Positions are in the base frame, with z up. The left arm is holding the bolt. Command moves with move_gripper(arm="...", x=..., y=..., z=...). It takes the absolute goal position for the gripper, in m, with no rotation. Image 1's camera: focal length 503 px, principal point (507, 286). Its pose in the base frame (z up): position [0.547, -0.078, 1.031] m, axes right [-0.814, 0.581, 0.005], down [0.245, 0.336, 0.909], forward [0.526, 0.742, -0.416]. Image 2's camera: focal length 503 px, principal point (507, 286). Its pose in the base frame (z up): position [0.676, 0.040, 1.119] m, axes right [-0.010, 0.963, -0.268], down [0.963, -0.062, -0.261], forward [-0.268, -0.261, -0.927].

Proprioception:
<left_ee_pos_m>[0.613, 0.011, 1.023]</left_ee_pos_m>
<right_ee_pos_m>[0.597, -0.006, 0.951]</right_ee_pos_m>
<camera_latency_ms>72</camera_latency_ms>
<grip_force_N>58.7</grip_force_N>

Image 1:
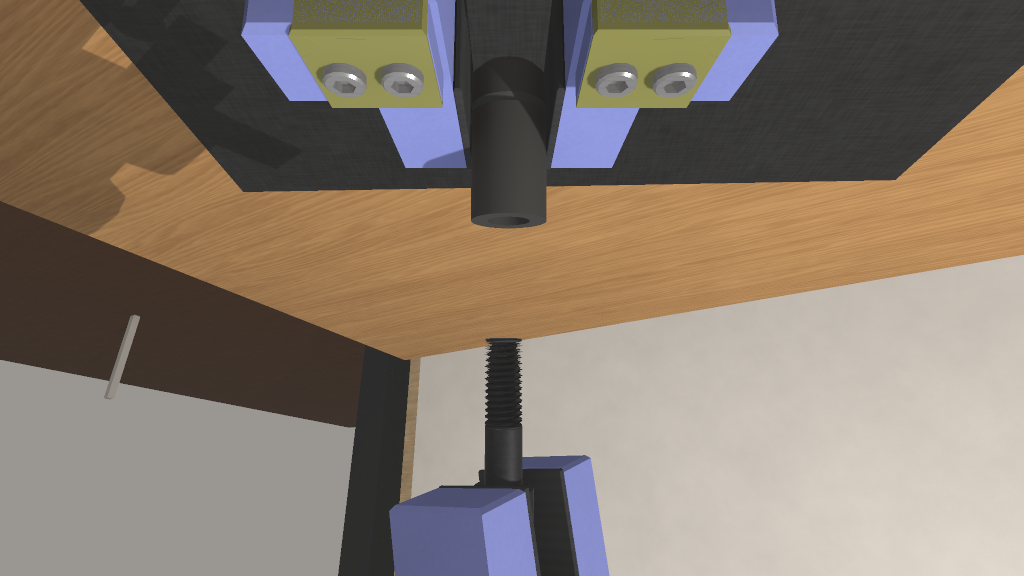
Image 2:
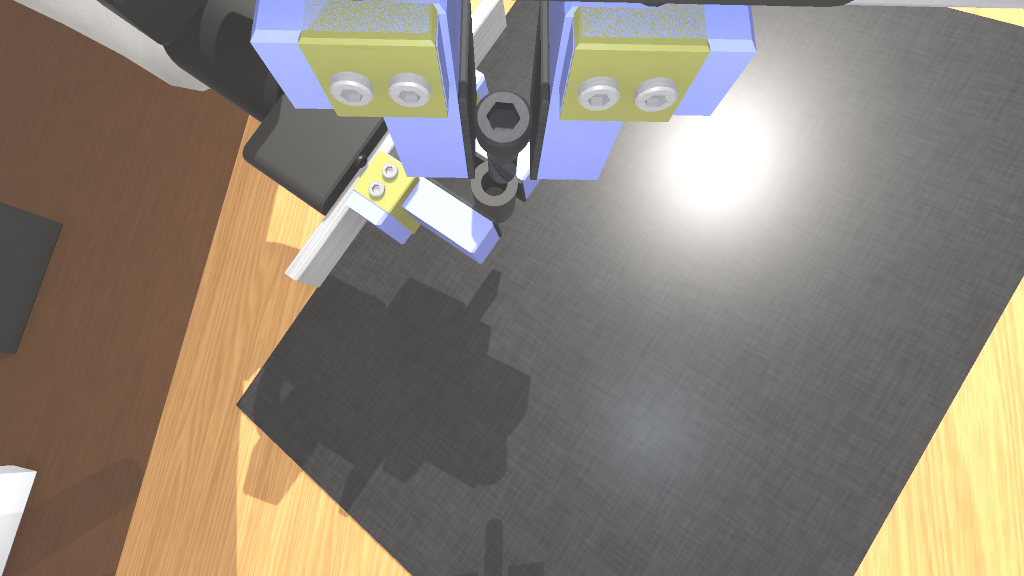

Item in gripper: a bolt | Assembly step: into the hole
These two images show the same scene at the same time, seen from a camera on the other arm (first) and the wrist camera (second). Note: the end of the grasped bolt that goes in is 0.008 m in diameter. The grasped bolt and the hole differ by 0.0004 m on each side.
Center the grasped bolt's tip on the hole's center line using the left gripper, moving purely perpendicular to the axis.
move_gripper(arm="left", x=0.610, y=0.009, z=1.024)
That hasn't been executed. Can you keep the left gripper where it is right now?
move_gripper(arm="left", x=0.613, y=0.011, z=1.023)
